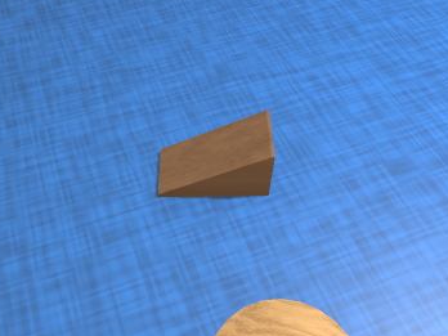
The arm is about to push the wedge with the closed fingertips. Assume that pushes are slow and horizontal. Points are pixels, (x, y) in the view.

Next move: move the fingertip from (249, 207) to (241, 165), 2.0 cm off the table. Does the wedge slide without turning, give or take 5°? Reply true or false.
false
